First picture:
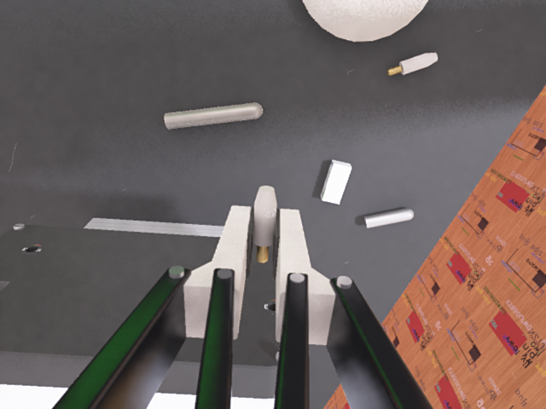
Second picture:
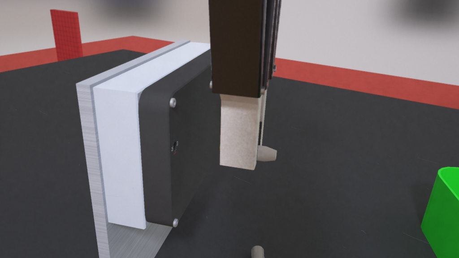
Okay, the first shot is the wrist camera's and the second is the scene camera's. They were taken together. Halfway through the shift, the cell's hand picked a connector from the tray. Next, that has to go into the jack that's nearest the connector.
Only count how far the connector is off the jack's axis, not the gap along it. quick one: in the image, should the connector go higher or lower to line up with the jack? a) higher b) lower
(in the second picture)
b
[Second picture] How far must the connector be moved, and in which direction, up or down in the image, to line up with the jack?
3.7 mm down
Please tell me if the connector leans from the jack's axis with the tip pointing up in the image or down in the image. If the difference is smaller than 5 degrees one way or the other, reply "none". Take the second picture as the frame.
none
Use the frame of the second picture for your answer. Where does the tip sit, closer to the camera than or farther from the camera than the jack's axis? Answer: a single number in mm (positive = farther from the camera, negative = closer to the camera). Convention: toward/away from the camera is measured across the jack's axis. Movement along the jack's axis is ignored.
7.0
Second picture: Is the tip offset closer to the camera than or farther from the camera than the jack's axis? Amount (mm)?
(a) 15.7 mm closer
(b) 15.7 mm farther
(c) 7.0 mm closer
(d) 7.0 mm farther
d
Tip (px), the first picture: [261, 260]
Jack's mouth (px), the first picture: [274, 306]
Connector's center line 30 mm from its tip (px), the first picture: [265, 203]
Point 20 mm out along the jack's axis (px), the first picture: [277, 275]
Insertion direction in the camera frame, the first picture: [-0.07, 0.89, 0.44]
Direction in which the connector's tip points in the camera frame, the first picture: [-0.07, 0.89, 0.44]
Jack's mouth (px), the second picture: [174, 146]
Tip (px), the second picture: [219, 147]
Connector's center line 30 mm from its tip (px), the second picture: [264, 153]
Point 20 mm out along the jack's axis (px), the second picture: [204, 150]
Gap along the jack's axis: 28.0 mm
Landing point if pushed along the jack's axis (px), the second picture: [179, 141]
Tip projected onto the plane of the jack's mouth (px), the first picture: [258, 306]
